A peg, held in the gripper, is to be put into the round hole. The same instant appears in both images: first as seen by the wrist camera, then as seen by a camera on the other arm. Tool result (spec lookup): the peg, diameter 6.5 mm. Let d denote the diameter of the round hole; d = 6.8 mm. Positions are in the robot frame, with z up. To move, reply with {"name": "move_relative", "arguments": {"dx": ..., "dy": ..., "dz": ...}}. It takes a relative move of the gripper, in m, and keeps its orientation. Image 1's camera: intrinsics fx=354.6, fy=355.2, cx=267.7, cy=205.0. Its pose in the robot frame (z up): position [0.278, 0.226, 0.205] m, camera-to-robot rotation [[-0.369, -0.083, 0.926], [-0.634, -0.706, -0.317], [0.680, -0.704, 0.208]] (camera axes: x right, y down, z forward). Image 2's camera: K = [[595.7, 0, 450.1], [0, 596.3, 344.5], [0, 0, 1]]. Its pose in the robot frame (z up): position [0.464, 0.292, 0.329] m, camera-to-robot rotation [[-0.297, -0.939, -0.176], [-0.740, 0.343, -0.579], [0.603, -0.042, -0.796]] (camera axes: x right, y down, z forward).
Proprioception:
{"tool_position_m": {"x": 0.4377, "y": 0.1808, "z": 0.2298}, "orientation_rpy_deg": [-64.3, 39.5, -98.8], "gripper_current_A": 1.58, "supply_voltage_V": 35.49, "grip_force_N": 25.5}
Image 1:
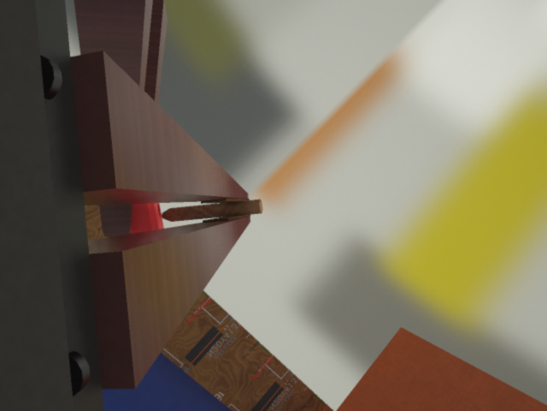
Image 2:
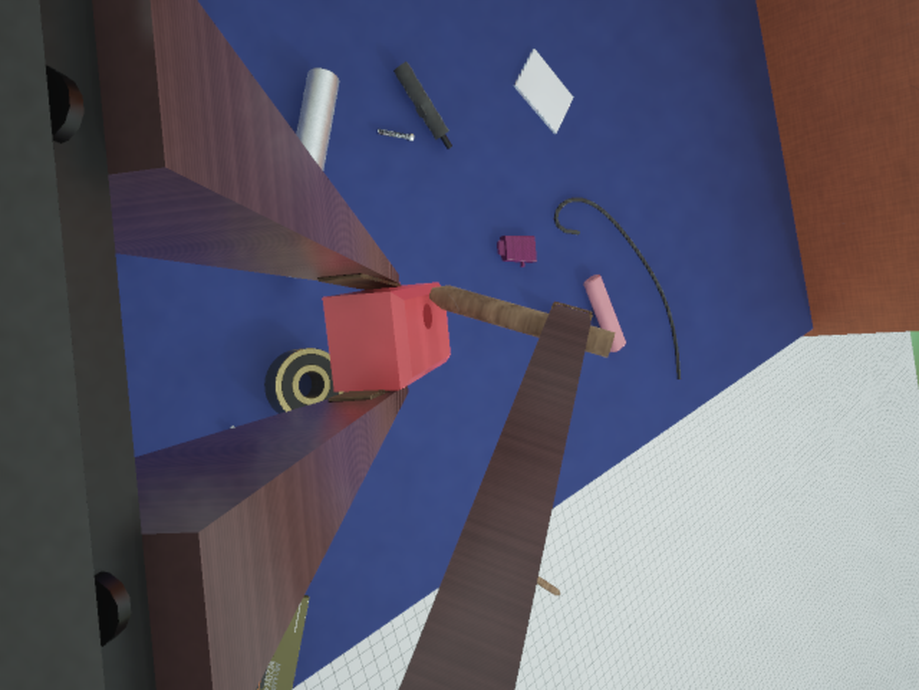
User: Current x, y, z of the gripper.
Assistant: {"x": 0.4377, "y": 0.1808, "z": 0.2298}

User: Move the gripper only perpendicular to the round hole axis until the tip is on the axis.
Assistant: {"name": "move_relative", "arguments": {"dx": -0.0053, "dy": 0.0032, "dz": 0.0010}}
